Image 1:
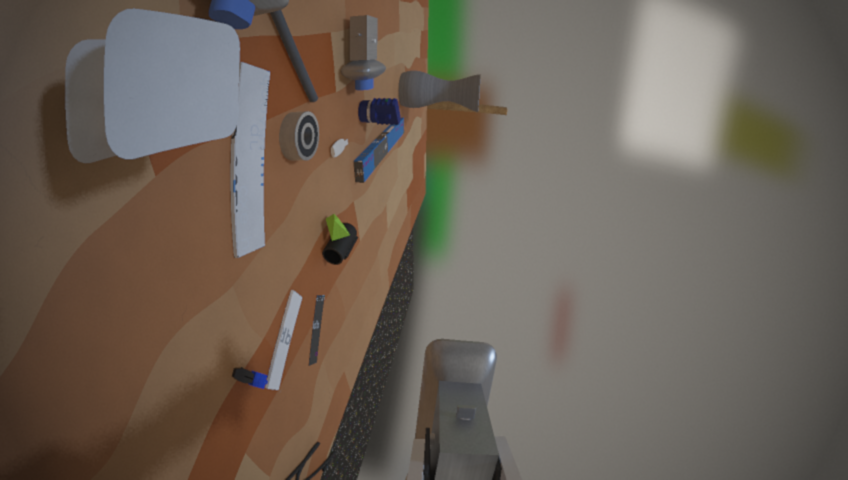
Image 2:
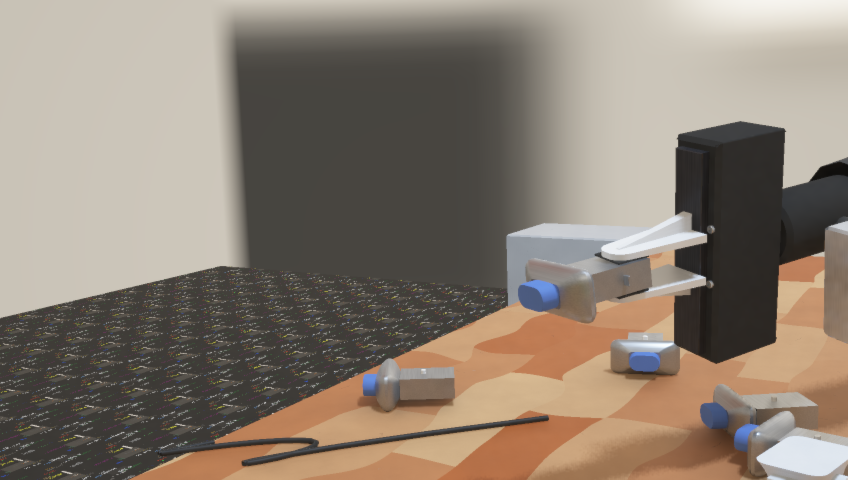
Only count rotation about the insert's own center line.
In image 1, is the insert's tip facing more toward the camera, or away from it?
away

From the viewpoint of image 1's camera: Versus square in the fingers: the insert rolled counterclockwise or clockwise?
clockwise
